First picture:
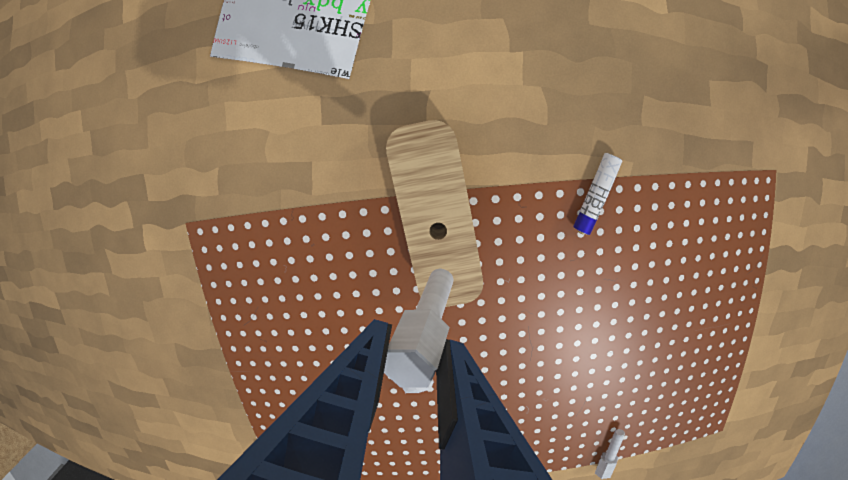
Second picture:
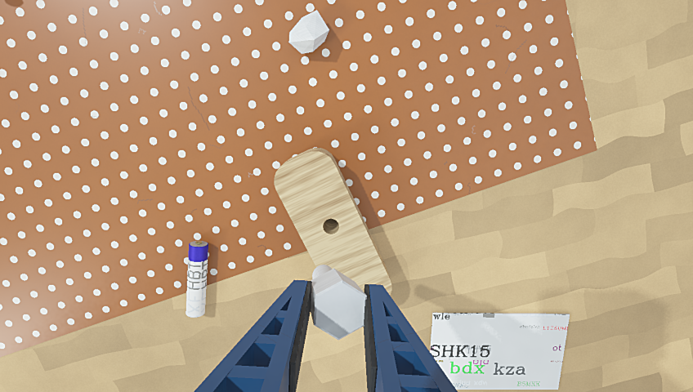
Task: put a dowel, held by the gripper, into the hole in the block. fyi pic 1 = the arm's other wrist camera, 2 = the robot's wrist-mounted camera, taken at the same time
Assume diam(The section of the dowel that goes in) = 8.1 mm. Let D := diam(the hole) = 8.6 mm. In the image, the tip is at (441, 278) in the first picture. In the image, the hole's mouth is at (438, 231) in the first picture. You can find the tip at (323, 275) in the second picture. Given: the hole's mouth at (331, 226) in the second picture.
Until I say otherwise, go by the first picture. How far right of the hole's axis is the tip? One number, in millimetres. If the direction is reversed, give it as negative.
2.0
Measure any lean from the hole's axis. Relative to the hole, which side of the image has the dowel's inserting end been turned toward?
Right
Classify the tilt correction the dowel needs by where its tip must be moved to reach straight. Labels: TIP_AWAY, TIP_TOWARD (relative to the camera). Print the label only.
TIP_AWAY
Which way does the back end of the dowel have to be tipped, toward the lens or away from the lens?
Toward the lens
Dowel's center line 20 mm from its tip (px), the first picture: (429, 312)
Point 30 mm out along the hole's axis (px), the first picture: (437, 250)
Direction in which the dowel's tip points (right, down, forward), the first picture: [0.23, -0.44, 0.87]
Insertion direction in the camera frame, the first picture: [0.05, -0.29, 0.96]
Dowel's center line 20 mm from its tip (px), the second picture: (329, 287)
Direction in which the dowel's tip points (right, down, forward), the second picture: [-0.16, 0.00, 0.99]
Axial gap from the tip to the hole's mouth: 60.7 mm
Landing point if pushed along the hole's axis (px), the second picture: (327, 227)
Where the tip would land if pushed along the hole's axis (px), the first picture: (442, 230)
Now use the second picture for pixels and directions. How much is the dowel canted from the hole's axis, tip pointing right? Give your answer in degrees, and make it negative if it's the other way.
-7
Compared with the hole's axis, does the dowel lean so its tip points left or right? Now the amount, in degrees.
7° left
